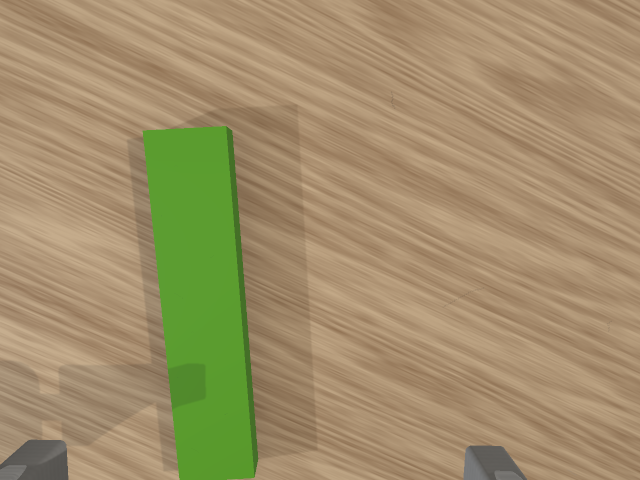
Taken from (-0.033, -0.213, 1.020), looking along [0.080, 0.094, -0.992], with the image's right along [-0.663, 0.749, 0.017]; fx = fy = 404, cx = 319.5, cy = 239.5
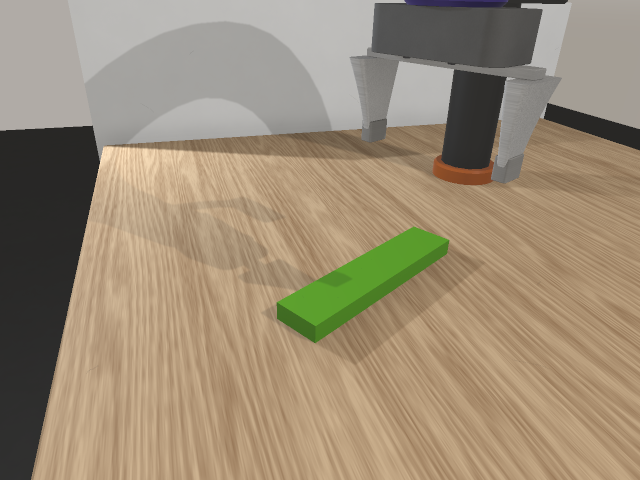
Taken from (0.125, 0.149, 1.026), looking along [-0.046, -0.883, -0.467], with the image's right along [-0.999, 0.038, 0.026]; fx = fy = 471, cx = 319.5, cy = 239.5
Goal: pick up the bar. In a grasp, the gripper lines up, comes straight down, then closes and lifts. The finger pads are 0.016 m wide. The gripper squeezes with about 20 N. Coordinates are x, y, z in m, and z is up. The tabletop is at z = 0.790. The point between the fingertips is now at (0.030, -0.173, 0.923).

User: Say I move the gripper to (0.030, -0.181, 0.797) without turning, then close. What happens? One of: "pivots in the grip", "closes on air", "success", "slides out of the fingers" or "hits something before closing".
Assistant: hits something before closing
